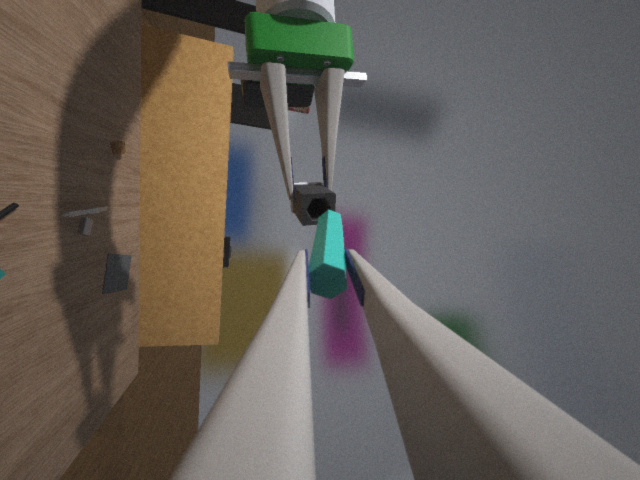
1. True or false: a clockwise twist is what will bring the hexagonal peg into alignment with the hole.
False

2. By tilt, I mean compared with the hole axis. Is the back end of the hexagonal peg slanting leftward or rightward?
It slants leftward.
